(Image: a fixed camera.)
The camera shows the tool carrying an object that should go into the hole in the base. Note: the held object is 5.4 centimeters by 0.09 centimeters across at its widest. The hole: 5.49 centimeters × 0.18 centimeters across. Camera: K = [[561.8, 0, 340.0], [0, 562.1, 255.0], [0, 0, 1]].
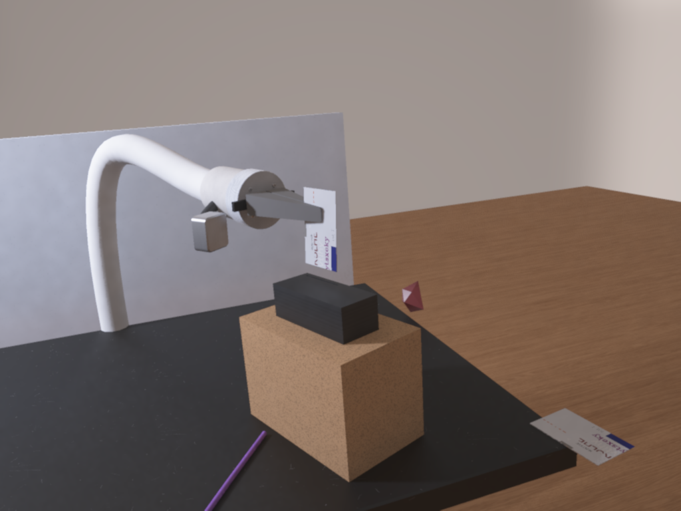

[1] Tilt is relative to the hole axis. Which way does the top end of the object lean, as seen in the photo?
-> Right

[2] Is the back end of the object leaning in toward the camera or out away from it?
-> away
